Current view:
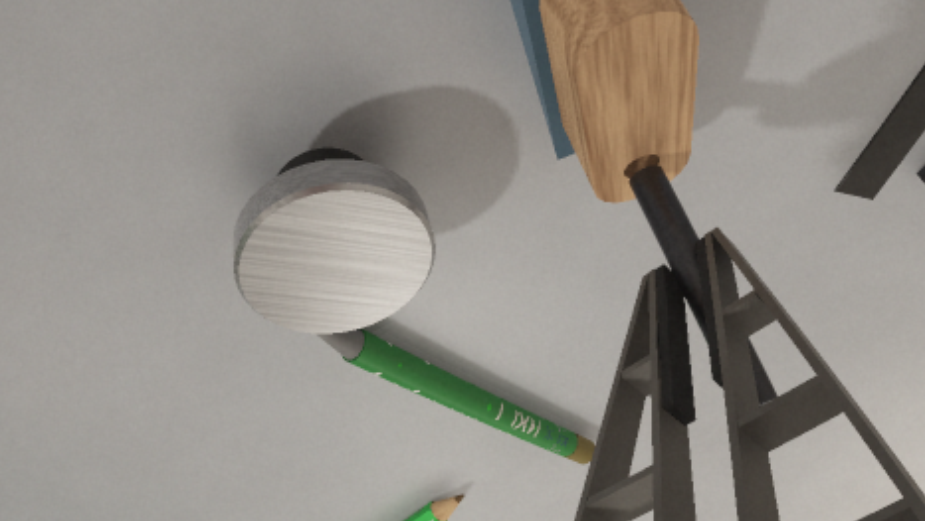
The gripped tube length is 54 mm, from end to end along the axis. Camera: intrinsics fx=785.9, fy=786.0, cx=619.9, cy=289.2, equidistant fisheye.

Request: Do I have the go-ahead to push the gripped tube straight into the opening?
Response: Yes. It's lined up and straight, so push it straight in.

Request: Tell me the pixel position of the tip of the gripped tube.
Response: [645, 176]

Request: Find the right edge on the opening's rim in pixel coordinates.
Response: [659, 157]

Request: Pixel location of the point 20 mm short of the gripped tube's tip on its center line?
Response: [686, 255]

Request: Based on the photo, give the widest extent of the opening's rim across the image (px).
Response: 39 px

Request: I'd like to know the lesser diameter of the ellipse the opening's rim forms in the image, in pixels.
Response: 18 px

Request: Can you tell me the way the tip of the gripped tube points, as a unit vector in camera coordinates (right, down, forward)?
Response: [-0.39, -0.86, 0.33]

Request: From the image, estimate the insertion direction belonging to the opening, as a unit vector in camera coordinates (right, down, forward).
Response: [-0.39, -0.86, 0.34]

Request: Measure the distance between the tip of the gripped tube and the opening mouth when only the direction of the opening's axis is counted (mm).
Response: 2.5 mm

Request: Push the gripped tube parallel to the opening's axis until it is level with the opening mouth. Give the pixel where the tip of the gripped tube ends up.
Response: [641, 166]

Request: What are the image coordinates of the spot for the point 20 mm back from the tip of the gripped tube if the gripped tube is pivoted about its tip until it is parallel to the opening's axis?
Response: [686, 255]
